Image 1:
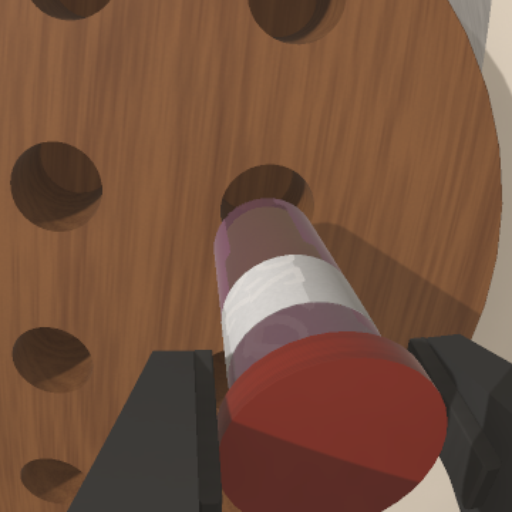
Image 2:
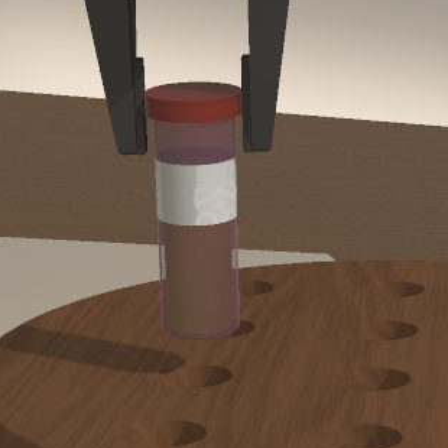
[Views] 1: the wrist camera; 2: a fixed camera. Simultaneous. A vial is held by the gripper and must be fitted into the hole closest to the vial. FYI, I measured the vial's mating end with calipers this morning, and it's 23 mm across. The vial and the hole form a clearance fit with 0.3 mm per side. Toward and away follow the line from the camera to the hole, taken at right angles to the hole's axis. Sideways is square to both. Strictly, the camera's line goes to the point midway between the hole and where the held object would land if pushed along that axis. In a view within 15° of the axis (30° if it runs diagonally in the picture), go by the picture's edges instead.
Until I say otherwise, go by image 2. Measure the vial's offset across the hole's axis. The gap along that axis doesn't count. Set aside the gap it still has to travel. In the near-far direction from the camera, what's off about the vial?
It's too far from the camera.

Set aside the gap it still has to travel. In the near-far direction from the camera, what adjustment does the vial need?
Move it nearer the camera.

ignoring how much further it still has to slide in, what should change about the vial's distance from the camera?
make it closer

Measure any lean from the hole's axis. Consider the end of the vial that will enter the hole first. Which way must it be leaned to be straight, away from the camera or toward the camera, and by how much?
Toward the camera, 3.2°

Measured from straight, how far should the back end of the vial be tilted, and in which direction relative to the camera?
3.2°, away from the camera

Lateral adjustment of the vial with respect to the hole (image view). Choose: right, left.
Left

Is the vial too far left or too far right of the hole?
right
